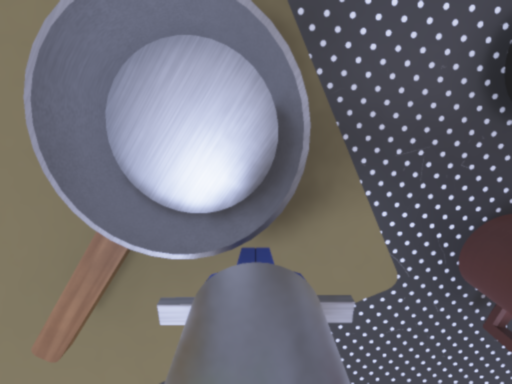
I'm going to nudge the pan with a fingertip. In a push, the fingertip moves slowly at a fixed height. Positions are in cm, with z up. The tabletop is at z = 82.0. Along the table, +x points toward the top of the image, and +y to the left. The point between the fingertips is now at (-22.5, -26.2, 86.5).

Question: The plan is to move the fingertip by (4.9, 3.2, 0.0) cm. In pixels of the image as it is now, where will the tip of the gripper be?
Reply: (204, 189)

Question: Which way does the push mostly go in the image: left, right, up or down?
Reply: up

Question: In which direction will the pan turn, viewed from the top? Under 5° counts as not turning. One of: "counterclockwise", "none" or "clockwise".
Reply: none

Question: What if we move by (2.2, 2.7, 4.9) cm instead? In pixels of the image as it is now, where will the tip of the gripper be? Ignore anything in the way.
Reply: (198, 274)
